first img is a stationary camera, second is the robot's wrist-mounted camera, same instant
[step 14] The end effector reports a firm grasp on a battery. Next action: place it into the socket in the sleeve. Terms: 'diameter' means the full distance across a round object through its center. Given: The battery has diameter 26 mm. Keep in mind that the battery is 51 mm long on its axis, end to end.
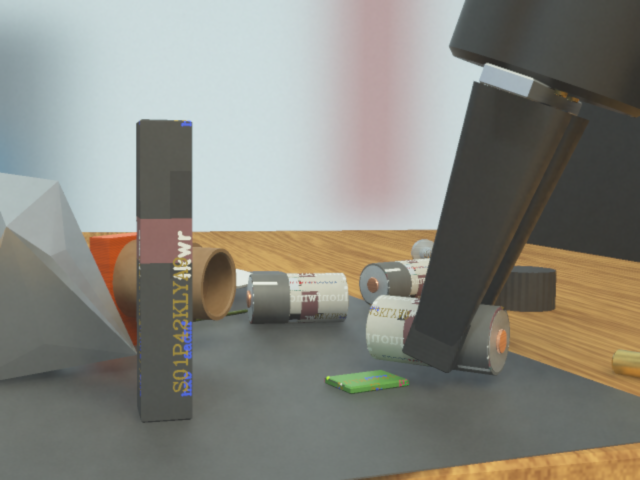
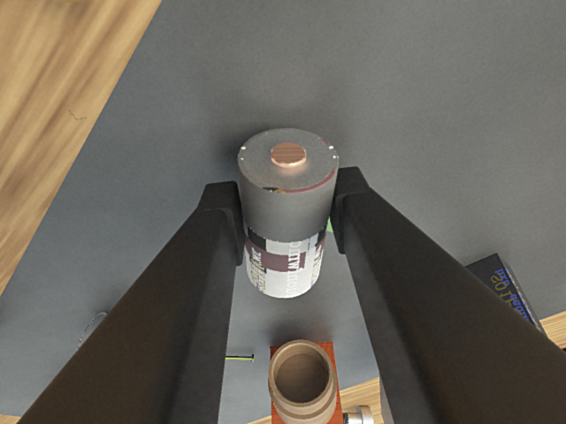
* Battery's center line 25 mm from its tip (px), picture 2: [285, 220]
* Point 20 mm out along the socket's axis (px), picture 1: [260, 287]
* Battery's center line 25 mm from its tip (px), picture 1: [437, 333]
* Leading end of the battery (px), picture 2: [283, 265]
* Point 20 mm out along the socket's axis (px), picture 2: [297, 356]
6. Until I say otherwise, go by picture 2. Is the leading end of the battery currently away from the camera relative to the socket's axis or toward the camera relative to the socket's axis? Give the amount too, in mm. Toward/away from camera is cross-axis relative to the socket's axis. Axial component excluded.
13 mm away
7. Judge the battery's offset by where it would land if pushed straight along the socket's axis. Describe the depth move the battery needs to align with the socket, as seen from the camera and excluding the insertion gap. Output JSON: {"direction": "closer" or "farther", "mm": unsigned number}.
{"direction": "closer", "mm": 13}
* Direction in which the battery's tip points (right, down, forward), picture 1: [-0.87, -0.05, 0.50]
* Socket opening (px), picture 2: [300, 371]
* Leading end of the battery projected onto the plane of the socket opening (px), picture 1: [220, 313]
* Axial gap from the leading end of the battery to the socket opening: 73 mm
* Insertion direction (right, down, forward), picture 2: [0.10, 0.66, 0.75]
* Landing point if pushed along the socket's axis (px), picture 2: [297, 345]
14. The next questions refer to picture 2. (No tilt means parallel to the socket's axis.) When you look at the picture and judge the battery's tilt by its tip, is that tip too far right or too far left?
The tip is too far left.
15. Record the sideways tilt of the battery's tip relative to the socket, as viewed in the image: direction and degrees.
Left, 7°
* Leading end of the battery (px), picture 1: [379, 327]
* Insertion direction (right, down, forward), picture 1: [-0.92, -0.04, 0.39]
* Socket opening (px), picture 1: [219, 284]
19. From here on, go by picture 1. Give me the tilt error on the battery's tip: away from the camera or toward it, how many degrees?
Away from the camera, 7°
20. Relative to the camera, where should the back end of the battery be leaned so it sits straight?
Away from the camera
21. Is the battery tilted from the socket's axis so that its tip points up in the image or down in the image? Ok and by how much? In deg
1° up
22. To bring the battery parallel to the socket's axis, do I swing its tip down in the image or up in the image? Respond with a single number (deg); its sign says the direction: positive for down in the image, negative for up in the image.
1
